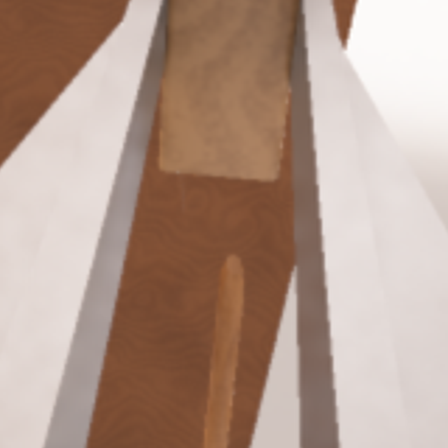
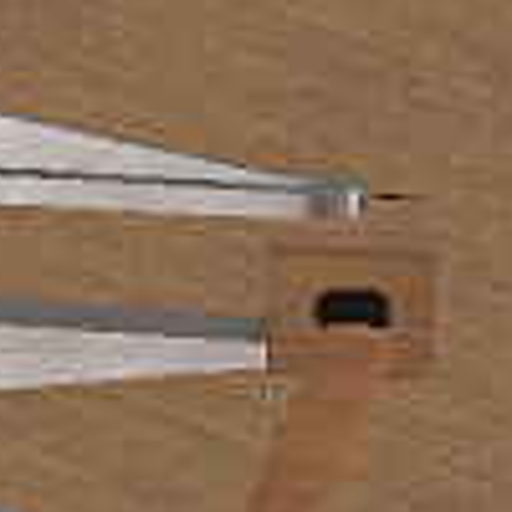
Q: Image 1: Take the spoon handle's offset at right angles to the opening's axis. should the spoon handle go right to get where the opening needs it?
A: no
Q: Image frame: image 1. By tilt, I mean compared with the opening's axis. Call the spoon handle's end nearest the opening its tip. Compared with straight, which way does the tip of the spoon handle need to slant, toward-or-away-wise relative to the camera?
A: Toward the camera
